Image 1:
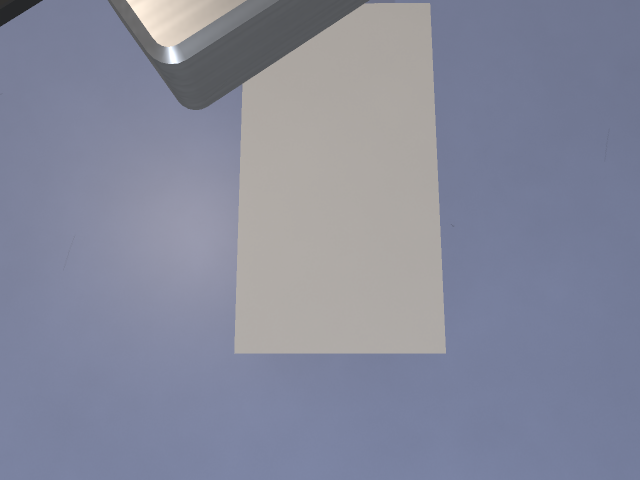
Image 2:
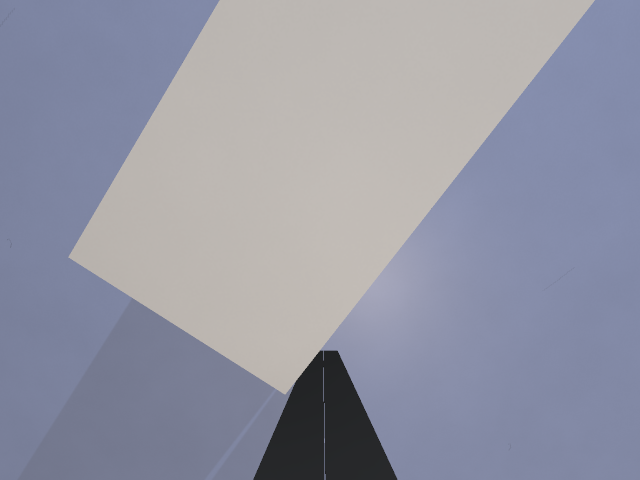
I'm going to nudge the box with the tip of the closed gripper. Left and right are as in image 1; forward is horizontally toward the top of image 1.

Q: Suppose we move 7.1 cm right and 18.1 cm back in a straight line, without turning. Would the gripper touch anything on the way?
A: Yes
